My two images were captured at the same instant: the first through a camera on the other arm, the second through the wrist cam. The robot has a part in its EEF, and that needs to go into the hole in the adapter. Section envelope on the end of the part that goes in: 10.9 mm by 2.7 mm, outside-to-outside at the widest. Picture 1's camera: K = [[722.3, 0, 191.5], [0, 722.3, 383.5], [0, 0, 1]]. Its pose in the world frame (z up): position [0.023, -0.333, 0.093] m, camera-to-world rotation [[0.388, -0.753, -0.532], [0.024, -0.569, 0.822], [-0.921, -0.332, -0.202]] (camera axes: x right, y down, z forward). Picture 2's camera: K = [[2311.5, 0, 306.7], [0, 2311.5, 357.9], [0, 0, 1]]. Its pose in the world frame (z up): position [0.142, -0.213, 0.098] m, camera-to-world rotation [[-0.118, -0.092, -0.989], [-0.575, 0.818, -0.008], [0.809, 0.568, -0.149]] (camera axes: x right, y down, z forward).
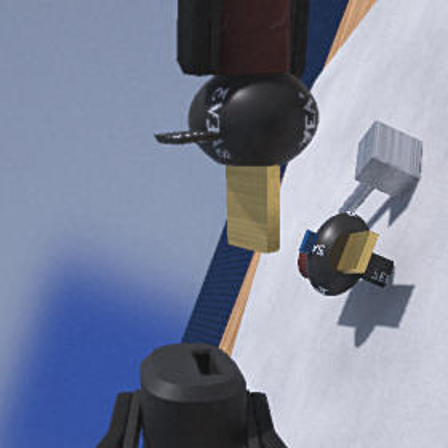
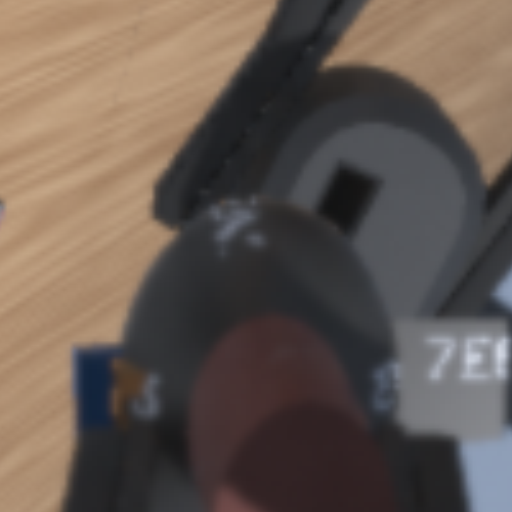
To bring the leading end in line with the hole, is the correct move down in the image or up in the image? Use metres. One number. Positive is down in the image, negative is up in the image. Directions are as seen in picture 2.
0.0007
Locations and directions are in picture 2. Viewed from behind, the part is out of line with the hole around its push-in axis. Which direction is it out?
Counterclockwise
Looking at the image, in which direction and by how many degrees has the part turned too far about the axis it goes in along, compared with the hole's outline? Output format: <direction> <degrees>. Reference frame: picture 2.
counterclockwise 26
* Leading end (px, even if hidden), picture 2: x=222, y=296
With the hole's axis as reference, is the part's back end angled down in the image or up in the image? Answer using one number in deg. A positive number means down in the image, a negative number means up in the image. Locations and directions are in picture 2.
1
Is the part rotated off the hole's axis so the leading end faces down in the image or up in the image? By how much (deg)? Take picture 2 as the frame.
1° up
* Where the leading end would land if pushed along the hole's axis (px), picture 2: x=209, y=230
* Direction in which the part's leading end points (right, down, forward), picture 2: [-0.14, -0.31, 0.94]
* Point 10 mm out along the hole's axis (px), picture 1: x=207, y=308
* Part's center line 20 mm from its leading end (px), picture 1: x=251, y=127
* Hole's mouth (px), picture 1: x=206, y=361
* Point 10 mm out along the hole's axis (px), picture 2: x=339, y=268
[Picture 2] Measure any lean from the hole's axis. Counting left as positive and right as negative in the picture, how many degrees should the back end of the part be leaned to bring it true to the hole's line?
3°
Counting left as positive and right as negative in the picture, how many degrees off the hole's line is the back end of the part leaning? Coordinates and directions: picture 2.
-3°
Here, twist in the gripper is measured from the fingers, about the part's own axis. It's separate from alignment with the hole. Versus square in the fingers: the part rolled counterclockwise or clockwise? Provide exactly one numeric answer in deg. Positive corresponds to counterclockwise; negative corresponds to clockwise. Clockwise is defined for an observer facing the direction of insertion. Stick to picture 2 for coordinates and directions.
0
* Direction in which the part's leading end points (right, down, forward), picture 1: [0.05, 0.91, 0.41]
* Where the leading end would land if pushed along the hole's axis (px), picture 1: x=249, y=351
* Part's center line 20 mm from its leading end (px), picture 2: x=254, y=386
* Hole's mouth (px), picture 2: x=326, y=236
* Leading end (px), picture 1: x=253, y=247
